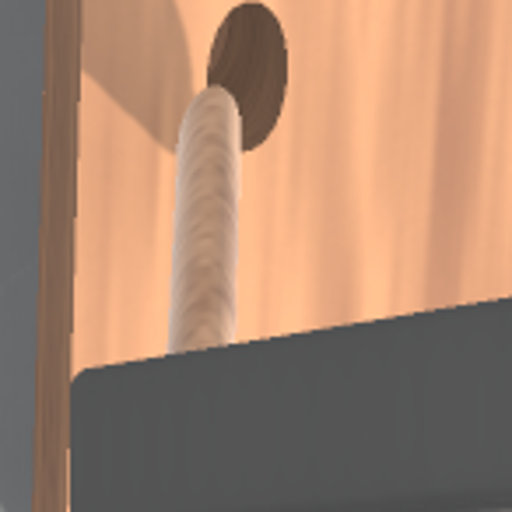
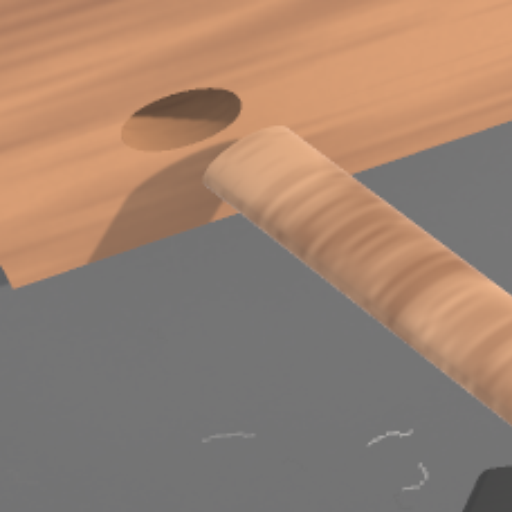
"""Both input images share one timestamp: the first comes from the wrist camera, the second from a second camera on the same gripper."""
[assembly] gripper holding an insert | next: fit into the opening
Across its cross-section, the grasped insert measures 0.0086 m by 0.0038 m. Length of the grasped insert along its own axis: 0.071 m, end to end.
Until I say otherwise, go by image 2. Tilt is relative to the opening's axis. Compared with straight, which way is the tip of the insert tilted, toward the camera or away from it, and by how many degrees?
Toward the camera, 8°

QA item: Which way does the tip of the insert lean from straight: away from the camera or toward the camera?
The tip leans 8° toward the camera.

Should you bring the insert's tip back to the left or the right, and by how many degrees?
The right, 20°

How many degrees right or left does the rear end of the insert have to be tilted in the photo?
20° left.

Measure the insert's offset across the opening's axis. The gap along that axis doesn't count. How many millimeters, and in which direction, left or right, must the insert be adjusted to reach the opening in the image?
3.4 mm, left

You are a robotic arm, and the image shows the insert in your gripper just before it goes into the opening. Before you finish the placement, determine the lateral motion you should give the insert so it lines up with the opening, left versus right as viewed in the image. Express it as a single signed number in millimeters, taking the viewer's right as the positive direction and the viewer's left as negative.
-3.4 mm

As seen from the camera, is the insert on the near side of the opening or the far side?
far
